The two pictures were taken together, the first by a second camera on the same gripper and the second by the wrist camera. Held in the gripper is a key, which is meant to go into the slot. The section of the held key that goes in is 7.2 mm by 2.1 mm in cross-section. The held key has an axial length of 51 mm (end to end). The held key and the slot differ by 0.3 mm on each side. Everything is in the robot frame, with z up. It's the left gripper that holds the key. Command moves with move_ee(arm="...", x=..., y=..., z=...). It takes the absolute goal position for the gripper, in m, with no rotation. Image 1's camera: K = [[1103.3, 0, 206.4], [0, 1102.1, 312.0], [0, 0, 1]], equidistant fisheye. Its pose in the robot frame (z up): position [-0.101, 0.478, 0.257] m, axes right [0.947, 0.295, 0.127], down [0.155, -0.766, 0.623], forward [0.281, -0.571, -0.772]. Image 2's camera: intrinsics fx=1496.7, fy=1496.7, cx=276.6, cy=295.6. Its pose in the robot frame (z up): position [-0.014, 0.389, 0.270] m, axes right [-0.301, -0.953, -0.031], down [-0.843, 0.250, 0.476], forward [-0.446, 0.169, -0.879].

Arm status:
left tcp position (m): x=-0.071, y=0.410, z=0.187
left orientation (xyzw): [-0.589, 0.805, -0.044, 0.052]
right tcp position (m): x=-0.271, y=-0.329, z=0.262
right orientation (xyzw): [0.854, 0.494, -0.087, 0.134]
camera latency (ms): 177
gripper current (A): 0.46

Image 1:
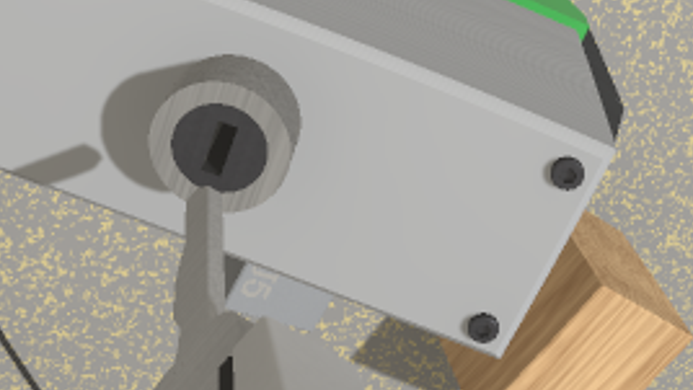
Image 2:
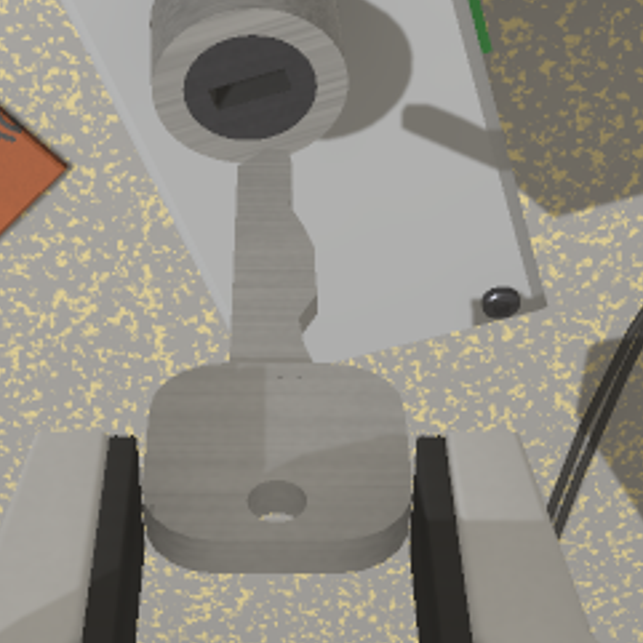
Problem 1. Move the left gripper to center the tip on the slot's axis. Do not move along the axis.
move_ee(arm="left", x=-0.071, y=0.412, z=0.187)
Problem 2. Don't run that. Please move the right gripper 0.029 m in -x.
move_ee(arm="right", x=-0.300, y=-0.329, z=0.262)
